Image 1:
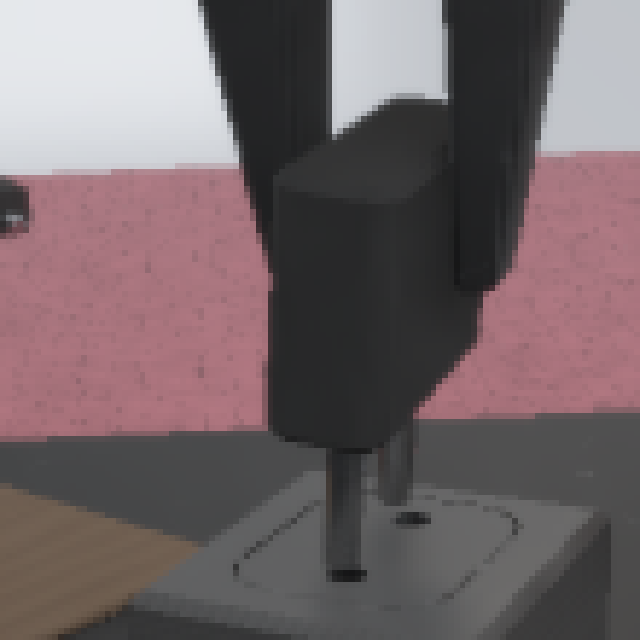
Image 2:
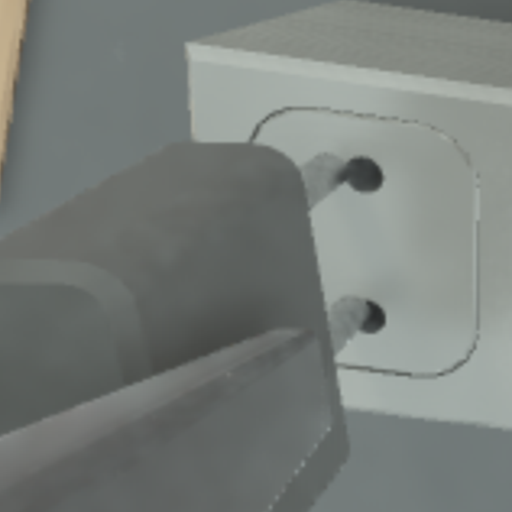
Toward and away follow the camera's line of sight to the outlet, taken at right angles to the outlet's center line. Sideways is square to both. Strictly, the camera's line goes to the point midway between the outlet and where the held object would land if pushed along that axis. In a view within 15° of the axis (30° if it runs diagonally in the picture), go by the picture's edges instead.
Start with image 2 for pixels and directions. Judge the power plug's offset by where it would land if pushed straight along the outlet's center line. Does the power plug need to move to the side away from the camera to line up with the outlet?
No

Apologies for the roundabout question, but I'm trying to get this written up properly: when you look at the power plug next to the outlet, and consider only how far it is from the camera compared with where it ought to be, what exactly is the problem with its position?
It's too far from the camera

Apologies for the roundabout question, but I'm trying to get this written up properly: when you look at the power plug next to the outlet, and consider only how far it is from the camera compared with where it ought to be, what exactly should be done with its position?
Move it closer to the camera

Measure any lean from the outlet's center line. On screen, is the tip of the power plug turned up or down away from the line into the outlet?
up

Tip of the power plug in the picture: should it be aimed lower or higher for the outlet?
lower

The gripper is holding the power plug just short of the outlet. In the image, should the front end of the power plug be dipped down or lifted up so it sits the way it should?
down

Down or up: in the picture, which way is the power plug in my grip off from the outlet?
up

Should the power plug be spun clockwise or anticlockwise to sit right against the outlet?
clockwise

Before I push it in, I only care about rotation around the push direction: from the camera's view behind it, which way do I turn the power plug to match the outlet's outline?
Clockwise

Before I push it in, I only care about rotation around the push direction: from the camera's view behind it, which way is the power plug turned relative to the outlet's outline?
Counterclockwise

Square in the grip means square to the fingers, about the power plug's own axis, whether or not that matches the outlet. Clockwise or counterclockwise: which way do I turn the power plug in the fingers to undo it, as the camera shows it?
counterclockwise

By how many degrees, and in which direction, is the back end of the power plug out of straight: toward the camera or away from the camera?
3°, toward the camera

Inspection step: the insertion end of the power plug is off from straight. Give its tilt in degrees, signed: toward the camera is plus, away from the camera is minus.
-3°

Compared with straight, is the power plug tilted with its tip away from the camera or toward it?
It's tilted with its tip away from the camera.
